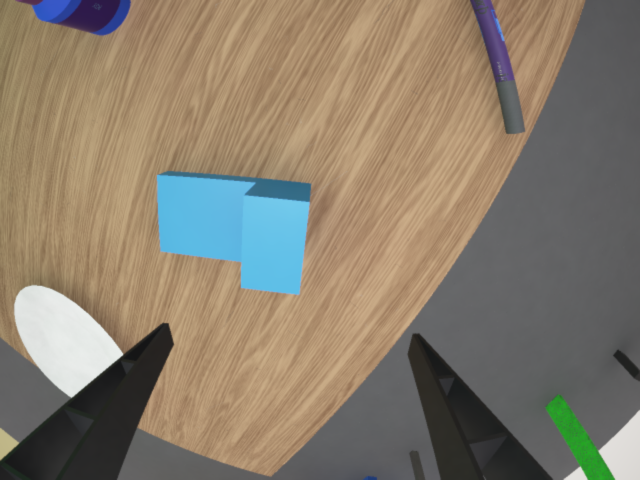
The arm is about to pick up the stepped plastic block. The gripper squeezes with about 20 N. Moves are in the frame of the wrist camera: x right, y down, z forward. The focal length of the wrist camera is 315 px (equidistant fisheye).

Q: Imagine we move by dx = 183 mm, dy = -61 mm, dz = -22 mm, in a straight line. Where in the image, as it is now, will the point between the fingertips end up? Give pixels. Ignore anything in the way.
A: (636, 209)

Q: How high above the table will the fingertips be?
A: 119 mm

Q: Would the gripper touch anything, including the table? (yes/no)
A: no
